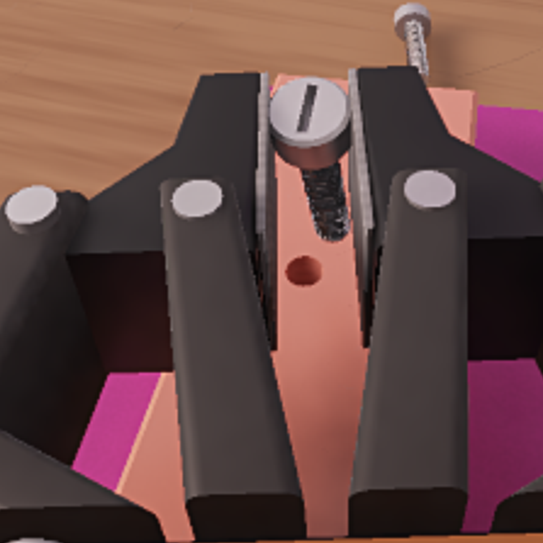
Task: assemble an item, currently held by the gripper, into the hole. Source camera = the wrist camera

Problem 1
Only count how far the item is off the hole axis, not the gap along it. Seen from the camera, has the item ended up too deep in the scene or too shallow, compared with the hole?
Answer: Too shallow
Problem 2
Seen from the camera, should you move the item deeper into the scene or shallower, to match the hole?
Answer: Deeper
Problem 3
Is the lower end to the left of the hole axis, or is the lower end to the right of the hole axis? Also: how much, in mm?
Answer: Right, 4.4 mm
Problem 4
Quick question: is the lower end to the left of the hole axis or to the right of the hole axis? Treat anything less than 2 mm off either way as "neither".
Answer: Right
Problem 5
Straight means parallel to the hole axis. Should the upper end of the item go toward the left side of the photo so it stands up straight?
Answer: No
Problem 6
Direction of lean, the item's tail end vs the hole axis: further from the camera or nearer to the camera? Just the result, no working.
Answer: Nearer
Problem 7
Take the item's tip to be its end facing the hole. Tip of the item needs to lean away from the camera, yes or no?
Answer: No
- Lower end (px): (332, 227)
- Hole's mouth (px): (304, 271)
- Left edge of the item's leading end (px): (315, 229)
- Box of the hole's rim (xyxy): [285, 256, 323, 286]
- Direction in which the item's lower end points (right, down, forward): [0.14, 0.61, 0.78]
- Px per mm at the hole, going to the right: 7.0
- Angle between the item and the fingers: 78 degrees
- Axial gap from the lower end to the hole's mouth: 9.6 mm
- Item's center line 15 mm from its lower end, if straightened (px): (328, 145)
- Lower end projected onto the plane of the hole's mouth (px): (335, 272)
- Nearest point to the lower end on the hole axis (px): (300, 225)
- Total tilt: 14 degrees
